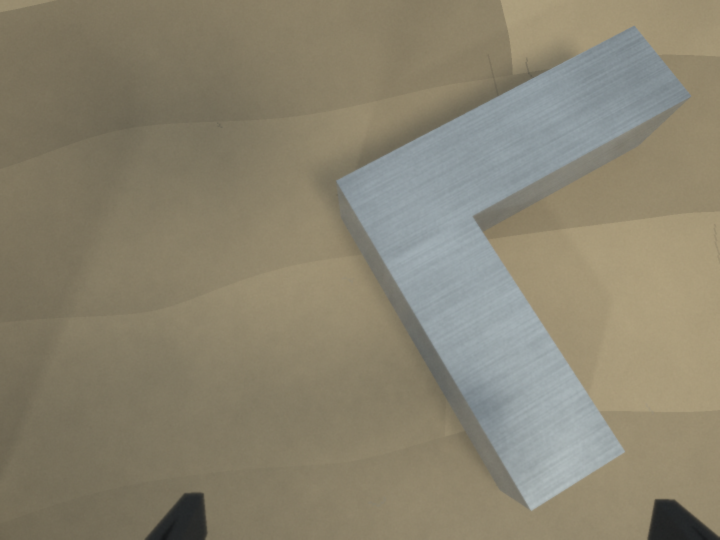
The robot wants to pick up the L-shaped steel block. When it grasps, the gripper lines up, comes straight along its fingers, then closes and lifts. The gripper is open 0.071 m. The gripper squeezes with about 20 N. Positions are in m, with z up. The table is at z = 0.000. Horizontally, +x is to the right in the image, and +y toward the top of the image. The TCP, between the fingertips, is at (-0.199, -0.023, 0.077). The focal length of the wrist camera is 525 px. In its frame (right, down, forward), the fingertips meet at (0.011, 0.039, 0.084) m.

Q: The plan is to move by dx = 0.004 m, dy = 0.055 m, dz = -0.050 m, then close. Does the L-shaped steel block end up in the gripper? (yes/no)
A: no
